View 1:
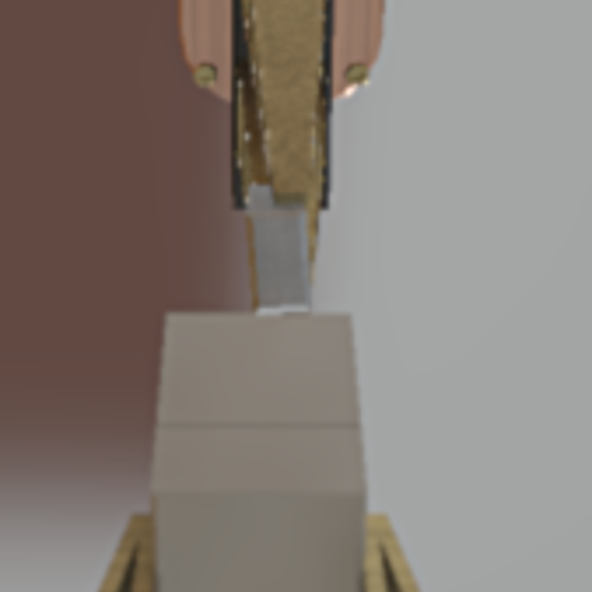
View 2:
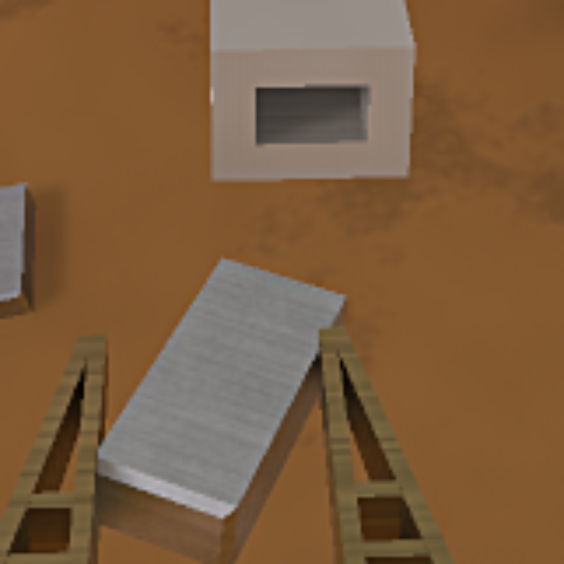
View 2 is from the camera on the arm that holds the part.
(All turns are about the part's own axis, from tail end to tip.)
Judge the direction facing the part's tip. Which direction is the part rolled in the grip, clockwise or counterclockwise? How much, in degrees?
4° counterclockwise
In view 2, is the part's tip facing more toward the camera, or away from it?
away
